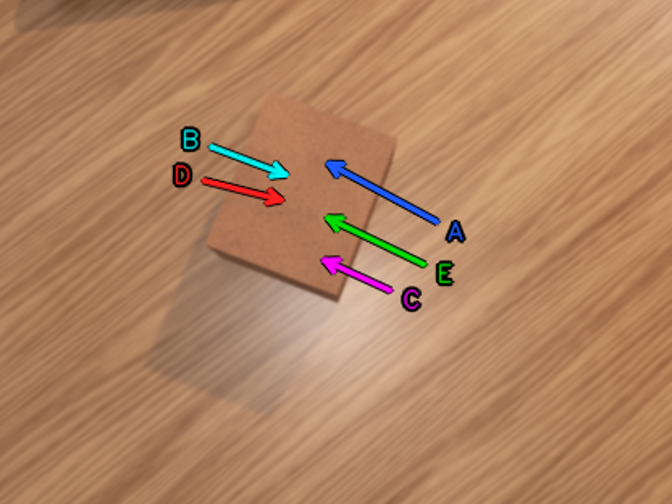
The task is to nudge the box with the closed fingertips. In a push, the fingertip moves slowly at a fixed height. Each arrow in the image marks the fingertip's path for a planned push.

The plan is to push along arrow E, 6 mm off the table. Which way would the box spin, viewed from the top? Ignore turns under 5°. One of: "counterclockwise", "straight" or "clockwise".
straight
